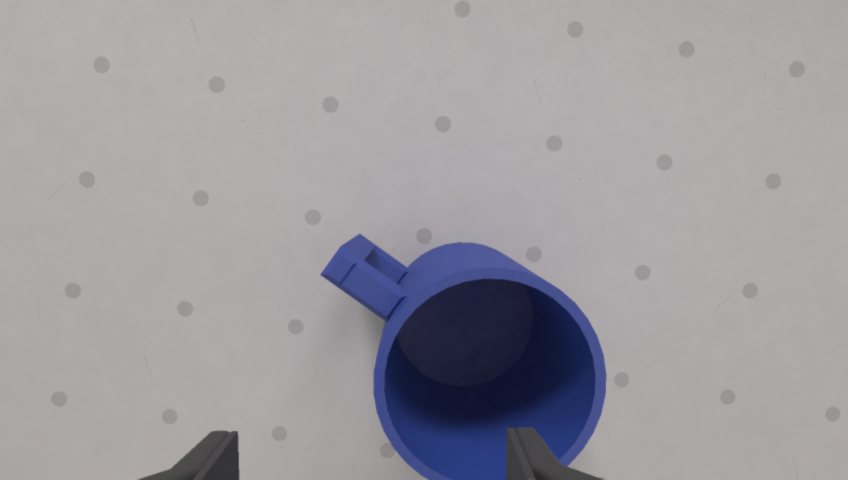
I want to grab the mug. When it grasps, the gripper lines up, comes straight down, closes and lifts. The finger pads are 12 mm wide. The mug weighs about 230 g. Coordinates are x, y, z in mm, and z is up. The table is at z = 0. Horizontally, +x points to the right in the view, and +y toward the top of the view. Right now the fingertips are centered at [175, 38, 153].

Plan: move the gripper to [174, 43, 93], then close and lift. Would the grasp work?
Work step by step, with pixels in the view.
Open fingertips: [288, 361] and [474, 359]
Their height above the table: 93 mm
Way in: clear.
The fingers overlap it by 10 mm from their tips.
Width at the pads: 4 mm
Once gripped, the pads press on it about 10° from head-on.
Weight: about 230 g
Center of mass: [459, 330], 30 mm horizontally from the middle of where it's gripped
The pads can hold that.
Answer: Yes

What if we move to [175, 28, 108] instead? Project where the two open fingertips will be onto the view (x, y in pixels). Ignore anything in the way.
[283, 422] and [483, 420]

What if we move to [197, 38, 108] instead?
[353, 391] and [553, 389]
